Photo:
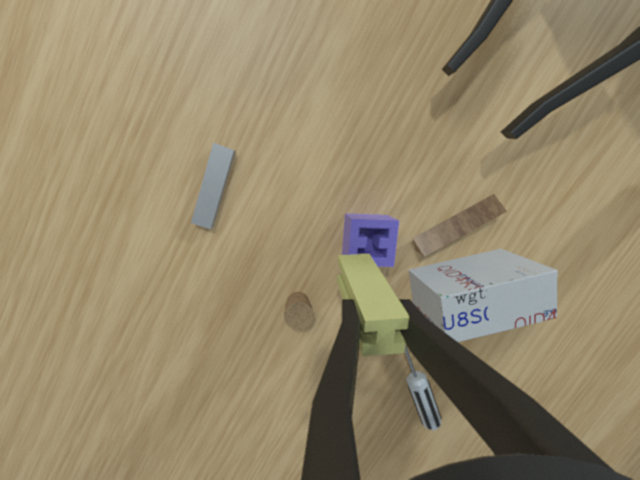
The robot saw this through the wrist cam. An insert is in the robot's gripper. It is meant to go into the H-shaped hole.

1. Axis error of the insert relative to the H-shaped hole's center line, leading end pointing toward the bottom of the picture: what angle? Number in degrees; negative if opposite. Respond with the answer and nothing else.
-10
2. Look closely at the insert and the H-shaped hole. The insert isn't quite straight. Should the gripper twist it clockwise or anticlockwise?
clockwise
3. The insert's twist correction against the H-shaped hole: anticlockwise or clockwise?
The twist correction is clockwise.
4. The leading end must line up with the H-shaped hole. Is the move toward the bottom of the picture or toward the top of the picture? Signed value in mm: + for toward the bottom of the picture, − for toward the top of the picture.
-16.3
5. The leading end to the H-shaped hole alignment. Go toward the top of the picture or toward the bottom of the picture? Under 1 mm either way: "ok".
up
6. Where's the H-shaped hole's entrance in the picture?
(373, 243)
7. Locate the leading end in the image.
(352, 268)
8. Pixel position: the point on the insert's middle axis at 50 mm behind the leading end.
(370, 305)
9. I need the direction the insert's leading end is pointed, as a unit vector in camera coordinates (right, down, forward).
[-0.13, -0.40, 0.91]
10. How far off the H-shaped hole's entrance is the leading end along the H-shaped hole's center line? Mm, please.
16.3 mm
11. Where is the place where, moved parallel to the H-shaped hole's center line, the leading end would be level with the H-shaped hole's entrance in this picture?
(349, 262)
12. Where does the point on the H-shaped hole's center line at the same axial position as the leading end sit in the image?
(378, 248)
